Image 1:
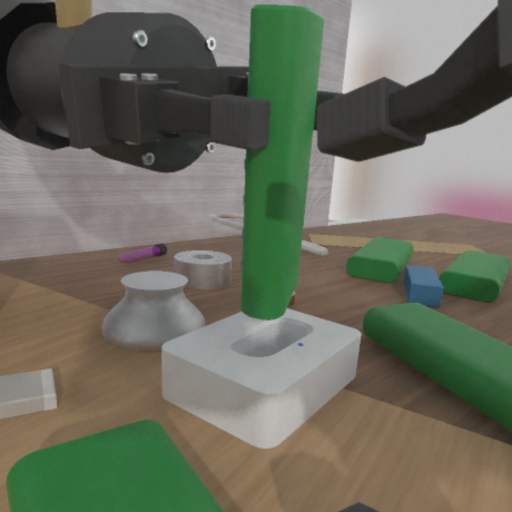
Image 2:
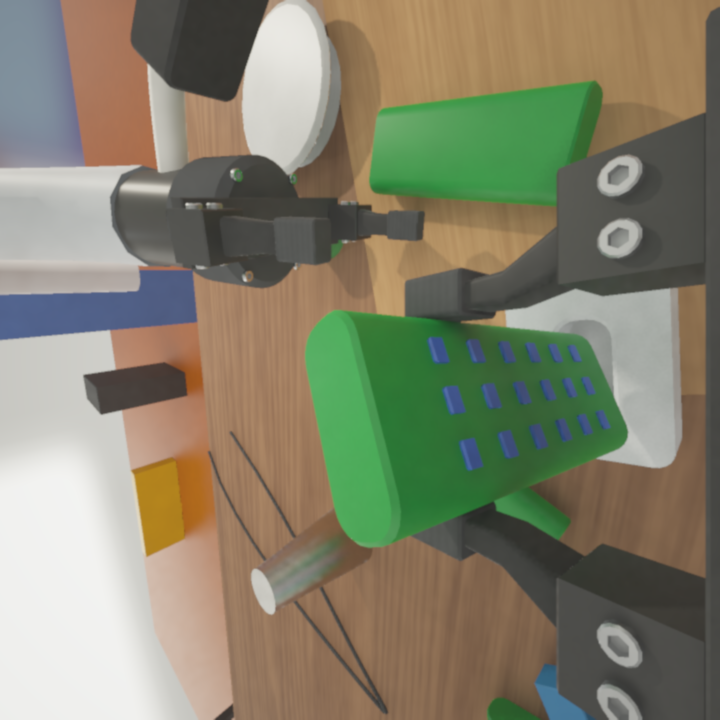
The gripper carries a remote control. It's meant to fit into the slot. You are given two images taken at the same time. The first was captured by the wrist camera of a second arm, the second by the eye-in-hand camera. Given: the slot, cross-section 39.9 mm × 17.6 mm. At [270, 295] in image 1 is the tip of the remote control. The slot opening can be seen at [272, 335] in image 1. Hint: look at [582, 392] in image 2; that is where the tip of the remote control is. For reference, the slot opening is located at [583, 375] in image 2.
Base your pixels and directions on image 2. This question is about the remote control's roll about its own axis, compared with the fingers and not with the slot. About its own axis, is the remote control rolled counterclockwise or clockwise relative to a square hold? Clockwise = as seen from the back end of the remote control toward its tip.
counterclockwise
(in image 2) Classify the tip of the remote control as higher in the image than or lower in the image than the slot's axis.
lower
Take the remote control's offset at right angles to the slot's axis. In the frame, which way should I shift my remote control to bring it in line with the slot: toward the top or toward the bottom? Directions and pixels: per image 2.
top
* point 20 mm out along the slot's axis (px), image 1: [275, 287]
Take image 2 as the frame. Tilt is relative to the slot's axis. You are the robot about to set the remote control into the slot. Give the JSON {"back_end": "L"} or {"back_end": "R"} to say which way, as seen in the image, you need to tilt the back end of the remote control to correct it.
{"back_end": "R"}
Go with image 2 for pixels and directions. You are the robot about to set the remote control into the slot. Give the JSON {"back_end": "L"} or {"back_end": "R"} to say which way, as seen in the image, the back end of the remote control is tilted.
{"back_end": "L"}
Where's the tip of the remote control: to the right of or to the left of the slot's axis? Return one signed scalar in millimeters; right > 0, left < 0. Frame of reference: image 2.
4
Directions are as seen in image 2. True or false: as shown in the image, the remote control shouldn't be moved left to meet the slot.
False
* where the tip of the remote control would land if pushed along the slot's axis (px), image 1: [268, 330]
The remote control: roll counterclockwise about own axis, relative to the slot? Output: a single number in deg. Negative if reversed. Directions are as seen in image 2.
22
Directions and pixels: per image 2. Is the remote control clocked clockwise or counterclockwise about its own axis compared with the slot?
counterclockwise
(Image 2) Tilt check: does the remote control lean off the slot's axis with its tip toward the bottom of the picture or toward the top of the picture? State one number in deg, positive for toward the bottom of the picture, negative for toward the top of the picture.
8
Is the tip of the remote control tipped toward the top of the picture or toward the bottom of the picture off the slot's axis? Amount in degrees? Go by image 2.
down, 8°
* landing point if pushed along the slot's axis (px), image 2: [595, 382]
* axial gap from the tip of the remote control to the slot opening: 15 mm
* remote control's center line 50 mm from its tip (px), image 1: [279, 168]
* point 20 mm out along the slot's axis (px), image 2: [565, 387]
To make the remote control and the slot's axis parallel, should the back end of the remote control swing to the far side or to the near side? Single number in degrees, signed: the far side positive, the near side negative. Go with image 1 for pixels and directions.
11
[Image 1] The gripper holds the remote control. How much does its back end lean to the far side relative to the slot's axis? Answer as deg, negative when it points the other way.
-11
